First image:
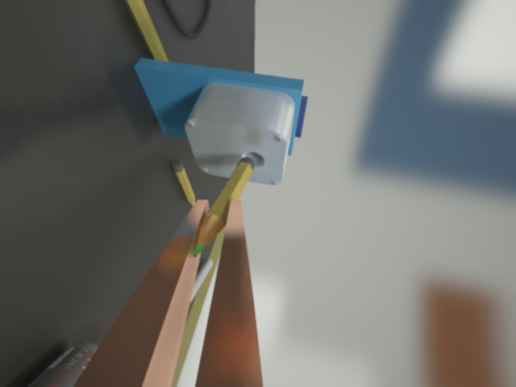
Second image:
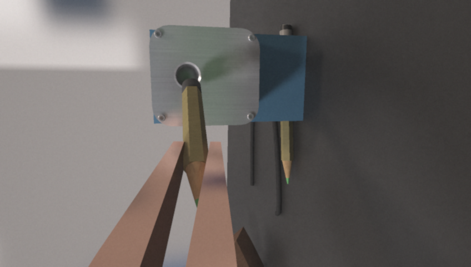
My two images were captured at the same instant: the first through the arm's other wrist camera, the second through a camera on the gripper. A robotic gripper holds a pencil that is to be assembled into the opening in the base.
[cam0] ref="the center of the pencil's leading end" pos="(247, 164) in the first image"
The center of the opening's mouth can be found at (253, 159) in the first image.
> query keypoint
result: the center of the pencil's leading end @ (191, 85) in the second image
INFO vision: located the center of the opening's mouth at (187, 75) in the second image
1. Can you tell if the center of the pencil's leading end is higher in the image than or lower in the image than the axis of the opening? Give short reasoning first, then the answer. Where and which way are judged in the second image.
Leading end at (191, 85), opening at (187, 75)
Gap along the axis ≈ 9.0 mm
Pushed straight in, it lands at (190, 85)
Its miss has a component of 9.9 px down in the image
Scale that way ≈ 1.66 px/mm
Offset = 9.9 / 1.66 = 6.0 mm
Answer: Lower
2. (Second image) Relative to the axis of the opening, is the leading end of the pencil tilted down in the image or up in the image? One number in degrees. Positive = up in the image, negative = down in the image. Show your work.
Leading end at (191, 85)
50 mm back along its center line: (195, 141)
If it were straight, that would be at (194, 86)
The difference has a component of 56.1 px down in the image
At about 2.3 px/mm, that's 56.1 / 2.3 = 24.4 mm
Its rear end leans asin(24.4 / 50) = 29° that way, so its leading end points up in the image
Answer: 29
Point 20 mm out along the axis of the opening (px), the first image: (246, 183)
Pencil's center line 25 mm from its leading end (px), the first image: (237, 180)
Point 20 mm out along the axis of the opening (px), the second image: (188, 74)
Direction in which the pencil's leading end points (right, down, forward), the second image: [-0.16, -0.63, 0.76]
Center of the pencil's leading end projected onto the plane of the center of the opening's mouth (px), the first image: (250, 153)
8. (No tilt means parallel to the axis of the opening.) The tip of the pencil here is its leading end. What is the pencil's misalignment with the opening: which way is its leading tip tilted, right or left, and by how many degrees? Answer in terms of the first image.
Right, 5 degrees
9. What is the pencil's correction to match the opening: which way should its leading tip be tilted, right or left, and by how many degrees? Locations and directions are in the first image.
Left, 5 degrees
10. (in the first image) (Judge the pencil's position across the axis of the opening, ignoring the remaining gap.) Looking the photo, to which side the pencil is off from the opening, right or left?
Left
